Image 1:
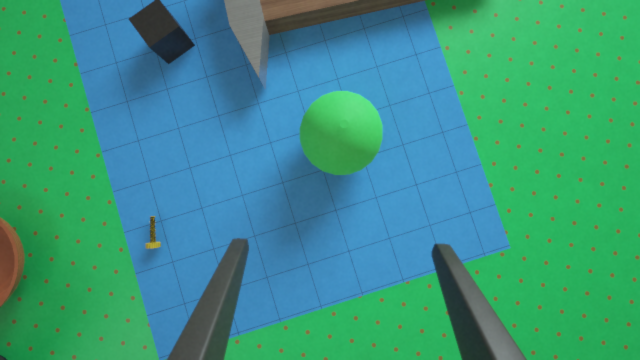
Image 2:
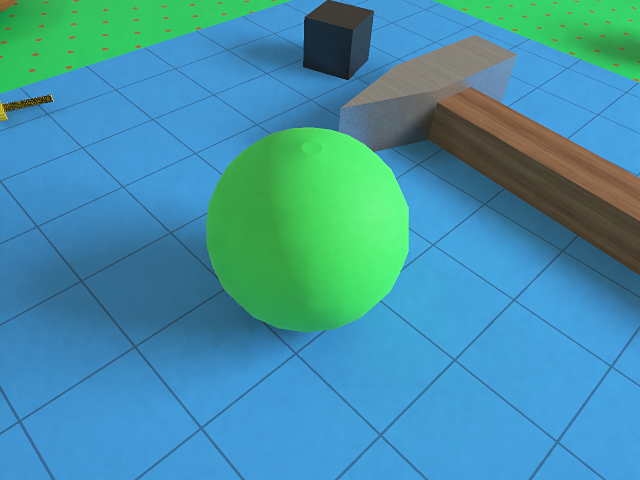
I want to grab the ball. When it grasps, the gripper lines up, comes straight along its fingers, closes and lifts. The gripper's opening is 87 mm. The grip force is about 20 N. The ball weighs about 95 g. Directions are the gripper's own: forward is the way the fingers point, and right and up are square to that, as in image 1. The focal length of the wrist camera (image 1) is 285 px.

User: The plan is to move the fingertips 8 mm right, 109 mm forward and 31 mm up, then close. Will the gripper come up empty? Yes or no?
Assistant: Yes

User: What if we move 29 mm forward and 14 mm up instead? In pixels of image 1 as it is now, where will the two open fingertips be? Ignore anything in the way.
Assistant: (256, 181) and (423, 186)

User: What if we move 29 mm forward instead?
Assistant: (259, 202) and (417, 206)
